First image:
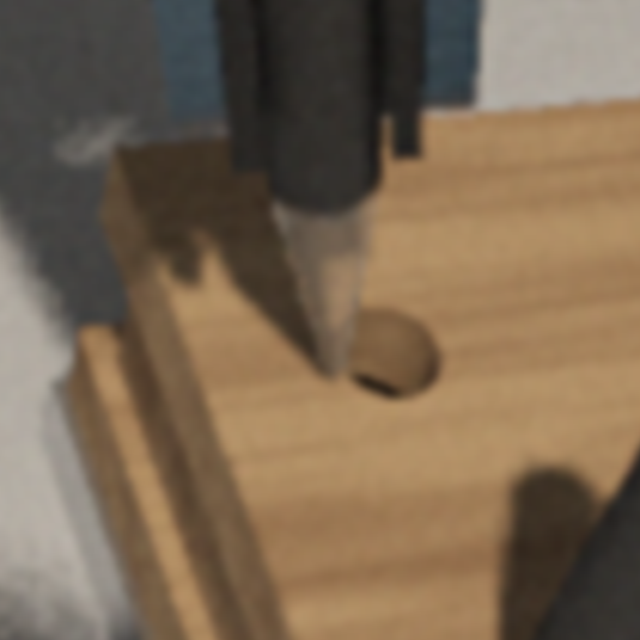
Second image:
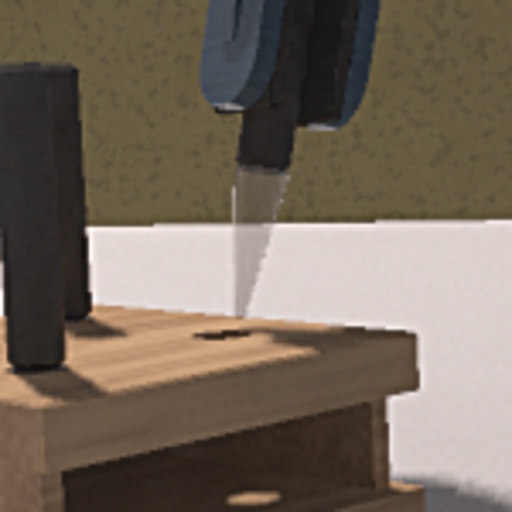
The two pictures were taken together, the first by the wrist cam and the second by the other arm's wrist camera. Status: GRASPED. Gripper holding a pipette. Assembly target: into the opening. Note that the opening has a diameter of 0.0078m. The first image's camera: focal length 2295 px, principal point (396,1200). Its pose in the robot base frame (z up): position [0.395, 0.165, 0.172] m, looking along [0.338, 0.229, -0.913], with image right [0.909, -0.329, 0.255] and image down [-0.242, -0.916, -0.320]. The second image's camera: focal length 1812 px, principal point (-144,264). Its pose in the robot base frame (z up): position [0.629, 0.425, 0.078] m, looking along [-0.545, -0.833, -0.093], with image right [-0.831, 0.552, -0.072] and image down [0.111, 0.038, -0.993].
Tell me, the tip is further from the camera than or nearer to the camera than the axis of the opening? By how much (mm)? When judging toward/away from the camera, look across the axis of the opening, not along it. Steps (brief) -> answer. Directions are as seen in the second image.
The second image: tip at (239,318), opening at (221,335)
The first image: tip at (335,369), opening at (388,352)
Let g be the gap along the axis, d the offset away from the second image's camera, and s the offset to the right in the second image
s ≈ 2.4 mm
In the second image it looks 2.0 mm out along the axis: 0.99 g + 0.14 d = 2.0
In the first image it looks -2.4 mm out along the axis: 0.66 g - 0.74 d + 0.1 s = -2.4
Solving: g = 1.3 mm, d = 4.8 mm
=> Further, 4.8 mm
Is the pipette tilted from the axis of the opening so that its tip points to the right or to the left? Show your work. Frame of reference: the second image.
Tip at (239,318)
20 mm back along its center line: (262,167)
If it were straight, that would be at (231,165)
The difference has a component of 31.3 px to the right
At about 7.81 px/mm, that's 31.3 / 7.81 = 4.0 mm
Its rear end leans asin(4.0 / 20) = 12° that way, so its tip points to the left
=> Left
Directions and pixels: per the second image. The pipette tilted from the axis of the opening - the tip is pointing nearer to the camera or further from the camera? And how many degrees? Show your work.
If it were straight, the pipette would be seen about 82° from end-on
It's seen about 93° from end-on
Its rear end leans 93 - 82 = 11° further from the camera, so its tip points nearer to the camera
=> Nearer, 11°
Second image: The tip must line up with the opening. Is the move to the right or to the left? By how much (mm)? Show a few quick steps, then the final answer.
Tip at (239,318), opening at (221,335)
Gap along the axis ≈ 1.4 mm
Pushed straight in, it lands at (239,329)
Its miss has a component of 18.6 px to the right
Scale that way ≈ 7.84 px/mm
Offset = 18.6 / 7.84 = 2.4 mm
=> Left, 2.4 mm
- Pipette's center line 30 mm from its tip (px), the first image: (318,47)
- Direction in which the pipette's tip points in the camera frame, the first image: [0.01, 0.25, 0.97]
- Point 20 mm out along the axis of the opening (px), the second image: (213,179)
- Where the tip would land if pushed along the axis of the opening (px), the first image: (330,382)
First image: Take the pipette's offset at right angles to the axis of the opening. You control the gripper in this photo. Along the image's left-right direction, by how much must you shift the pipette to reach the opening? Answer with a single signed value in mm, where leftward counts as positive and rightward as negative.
-3.1 mm
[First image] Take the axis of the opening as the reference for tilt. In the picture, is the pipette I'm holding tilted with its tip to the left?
No
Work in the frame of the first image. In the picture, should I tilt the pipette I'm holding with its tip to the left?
Yes
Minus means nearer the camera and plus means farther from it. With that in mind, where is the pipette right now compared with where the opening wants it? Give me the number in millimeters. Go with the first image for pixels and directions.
-4.4 mm
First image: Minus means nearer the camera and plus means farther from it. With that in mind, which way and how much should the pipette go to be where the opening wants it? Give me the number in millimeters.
+4.4 mm
